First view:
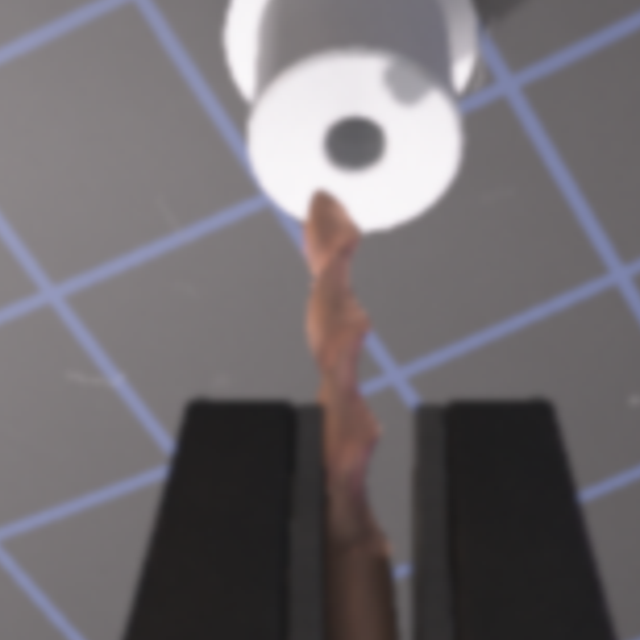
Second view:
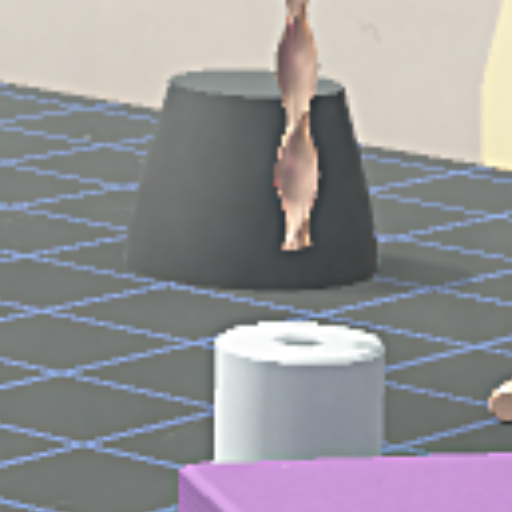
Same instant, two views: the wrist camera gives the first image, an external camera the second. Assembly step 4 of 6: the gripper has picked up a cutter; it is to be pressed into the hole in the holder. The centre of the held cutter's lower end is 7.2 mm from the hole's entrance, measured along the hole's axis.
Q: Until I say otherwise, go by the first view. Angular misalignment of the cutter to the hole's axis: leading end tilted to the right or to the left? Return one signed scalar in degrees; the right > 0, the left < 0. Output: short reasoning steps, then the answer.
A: Leading end at (331, 207)
30 mm back along its center line: (357, 579)
If it were straight, that would be at (337, 556)
The difference has a component of 19.0 px to the right
At about 22.2 px/mm, that's 19.0 / 22.2 = 0.9 mm
Its back end leans asin(0.9 / 30) = 2° that way, so its leading end points to the left
Final answer: -2

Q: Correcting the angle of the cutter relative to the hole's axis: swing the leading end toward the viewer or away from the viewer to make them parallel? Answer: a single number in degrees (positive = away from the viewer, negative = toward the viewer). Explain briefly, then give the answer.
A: Leading end at (331, 207)
30 mm back along its center line: (357, 579)
If it were straight, that would be at (337, 556)
The difference has a component of 23.9 px away from the viewer
At about 15.37 px/mm, that's 23.9 / 15.37 = 1.6 mm
Its back end leans asin(1.6 / 30) = 3° that way, so its leading end points toward the viewer
Final answer: 3

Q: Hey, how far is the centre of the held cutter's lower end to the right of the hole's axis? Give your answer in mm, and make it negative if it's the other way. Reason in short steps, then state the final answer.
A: Leading end at (331, 207), hole at (356, 145)
Gap along the axis ≈ 7.2 mm
Pushed straight in, it lands at (330, 145)
Its miss has a component of 25.7 px to the left
Scale that way ≈ 16.08 px/mm
Offset = 25.7 / 16.08 = 1.6 mm
Final answer: -1.6
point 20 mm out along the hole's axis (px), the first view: (364, 335)
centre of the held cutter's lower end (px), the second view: (296, 245)
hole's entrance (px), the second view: (301, 340)
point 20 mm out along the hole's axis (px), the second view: (310, 86)
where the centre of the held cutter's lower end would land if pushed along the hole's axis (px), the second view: (293, 335)

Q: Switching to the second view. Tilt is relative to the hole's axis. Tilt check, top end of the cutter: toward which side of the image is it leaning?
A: Left

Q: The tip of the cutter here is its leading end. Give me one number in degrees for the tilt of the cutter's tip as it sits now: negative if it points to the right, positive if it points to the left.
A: -2°

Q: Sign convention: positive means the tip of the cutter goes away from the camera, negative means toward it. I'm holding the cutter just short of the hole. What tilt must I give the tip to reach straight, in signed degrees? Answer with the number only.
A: -3
